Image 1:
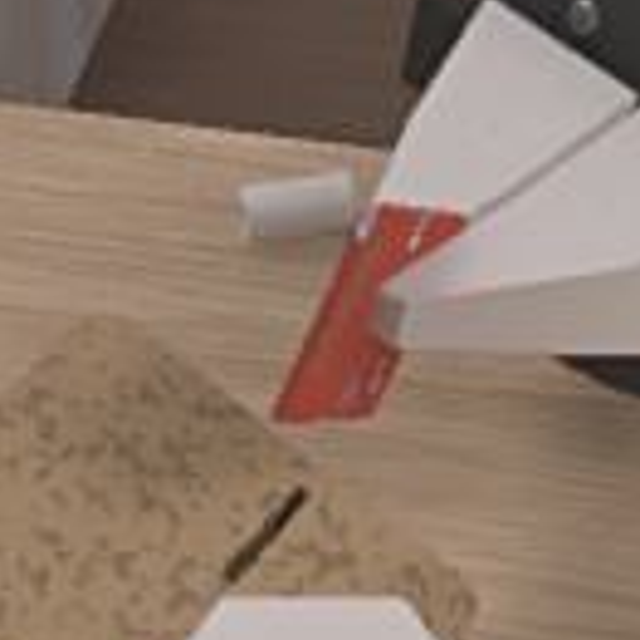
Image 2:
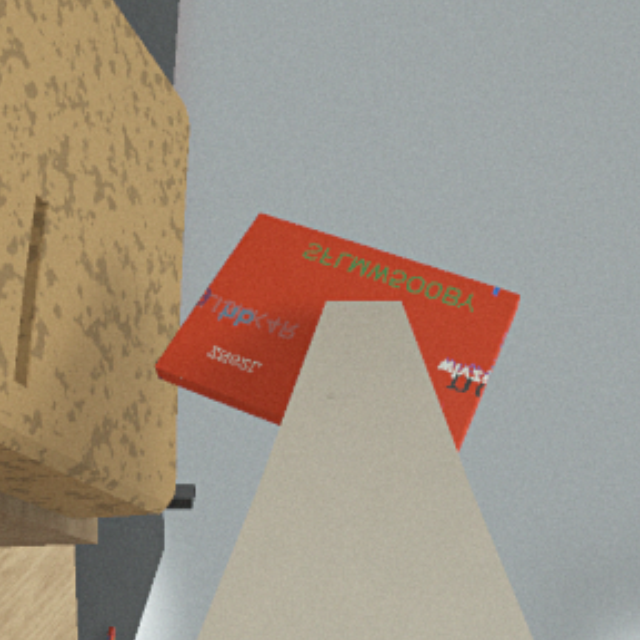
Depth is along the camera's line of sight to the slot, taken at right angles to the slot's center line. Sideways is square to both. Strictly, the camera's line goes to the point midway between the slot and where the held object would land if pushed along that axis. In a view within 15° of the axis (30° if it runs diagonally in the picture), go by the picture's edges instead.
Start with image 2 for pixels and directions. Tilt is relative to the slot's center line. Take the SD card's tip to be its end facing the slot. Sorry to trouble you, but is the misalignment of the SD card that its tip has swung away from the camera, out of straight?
Yes

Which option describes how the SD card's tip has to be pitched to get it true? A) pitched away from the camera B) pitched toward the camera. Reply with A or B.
B

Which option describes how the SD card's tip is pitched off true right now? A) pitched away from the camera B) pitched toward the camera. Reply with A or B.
A

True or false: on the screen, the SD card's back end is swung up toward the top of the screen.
False

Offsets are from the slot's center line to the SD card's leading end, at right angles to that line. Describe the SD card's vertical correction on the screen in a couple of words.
Move it up

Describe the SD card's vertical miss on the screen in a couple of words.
Too far down

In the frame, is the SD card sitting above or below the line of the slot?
Below

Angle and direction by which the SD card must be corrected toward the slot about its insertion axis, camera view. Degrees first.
17.8° counterclockwise
